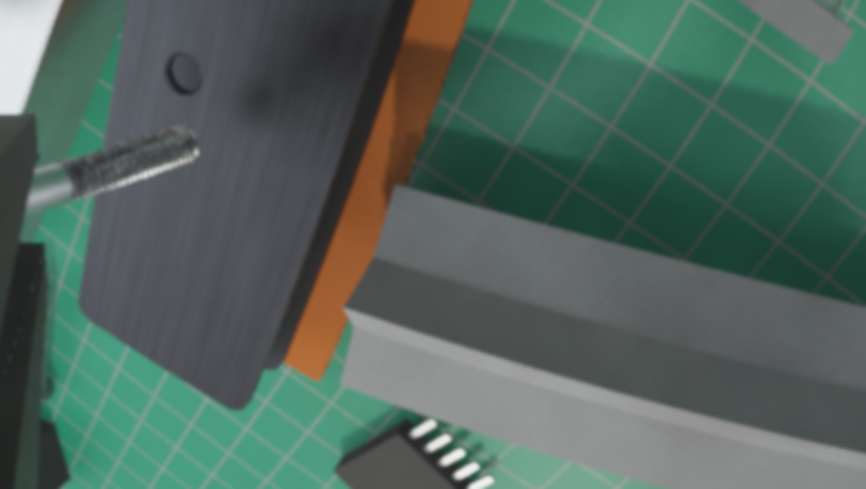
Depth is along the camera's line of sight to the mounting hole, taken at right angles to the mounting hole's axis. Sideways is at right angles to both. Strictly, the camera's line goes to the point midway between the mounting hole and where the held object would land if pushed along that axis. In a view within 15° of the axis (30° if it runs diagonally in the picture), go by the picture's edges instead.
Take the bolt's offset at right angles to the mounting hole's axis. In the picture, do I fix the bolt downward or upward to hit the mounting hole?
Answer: Fix it upward in the picture.

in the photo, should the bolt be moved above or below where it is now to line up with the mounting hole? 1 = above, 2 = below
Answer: 1

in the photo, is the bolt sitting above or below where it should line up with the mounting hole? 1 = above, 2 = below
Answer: 2

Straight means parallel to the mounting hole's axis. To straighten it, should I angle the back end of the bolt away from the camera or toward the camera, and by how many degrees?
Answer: Toward the camera, 14 degrees

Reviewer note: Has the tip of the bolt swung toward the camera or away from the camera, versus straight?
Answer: The tip has swung 14° toward the camera.

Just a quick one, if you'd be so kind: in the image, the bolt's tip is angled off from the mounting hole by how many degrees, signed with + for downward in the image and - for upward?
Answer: +10°

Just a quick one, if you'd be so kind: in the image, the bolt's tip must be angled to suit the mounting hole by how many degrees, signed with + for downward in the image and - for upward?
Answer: -10°

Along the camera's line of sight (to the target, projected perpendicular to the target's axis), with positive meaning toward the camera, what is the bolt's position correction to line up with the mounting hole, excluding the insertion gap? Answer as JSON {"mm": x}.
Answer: {"mm": -1.6}

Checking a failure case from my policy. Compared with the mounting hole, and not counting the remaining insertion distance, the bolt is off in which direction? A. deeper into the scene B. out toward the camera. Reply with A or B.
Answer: B

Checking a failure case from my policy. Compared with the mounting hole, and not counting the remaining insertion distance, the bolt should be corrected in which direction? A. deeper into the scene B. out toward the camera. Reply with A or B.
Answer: A
